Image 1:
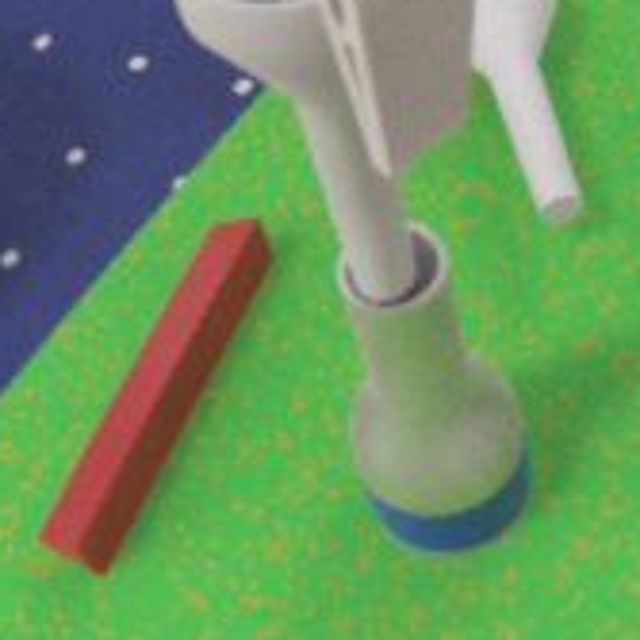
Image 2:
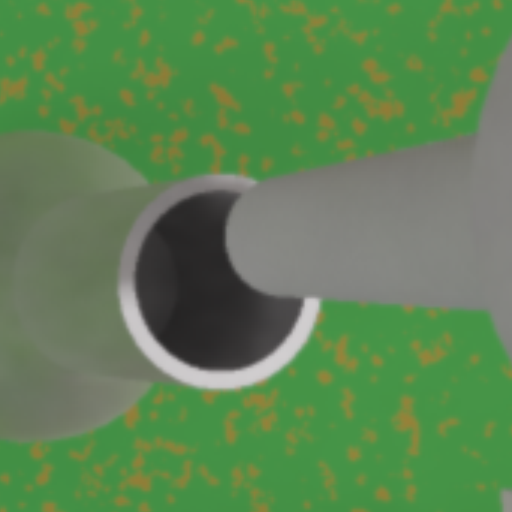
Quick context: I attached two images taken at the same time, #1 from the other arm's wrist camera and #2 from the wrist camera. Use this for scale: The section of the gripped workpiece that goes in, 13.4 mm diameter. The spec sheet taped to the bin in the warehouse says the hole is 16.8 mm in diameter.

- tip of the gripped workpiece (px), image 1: [385, 275]
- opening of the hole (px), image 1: [391, 265]
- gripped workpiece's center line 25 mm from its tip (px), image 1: [362, 184]
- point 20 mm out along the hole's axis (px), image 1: [374, 197]
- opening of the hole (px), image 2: [221, 281]
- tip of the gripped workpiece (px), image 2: [282, 236]
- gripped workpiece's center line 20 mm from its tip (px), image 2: [378, 229]
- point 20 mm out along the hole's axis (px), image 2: [310, 279]
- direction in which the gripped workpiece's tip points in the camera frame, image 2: [-0.19, 0.00, 0.98]
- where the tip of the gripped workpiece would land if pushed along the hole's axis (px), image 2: [259, 238]
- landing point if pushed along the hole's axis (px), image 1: [389, 292]
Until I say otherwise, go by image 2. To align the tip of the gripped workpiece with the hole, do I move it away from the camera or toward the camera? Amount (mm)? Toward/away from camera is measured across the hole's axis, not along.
4 mm toward
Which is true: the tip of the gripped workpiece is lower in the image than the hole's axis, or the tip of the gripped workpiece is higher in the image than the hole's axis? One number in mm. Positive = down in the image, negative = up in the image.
-4
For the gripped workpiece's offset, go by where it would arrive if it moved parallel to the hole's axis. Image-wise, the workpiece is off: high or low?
High
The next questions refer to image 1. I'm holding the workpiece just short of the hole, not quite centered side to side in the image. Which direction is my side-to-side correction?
Rightward.
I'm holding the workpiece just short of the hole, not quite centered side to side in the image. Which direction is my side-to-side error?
Leftward.
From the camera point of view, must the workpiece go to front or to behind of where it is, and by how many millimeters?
To behind, 5 mm
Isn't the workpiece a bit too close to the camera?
Yes
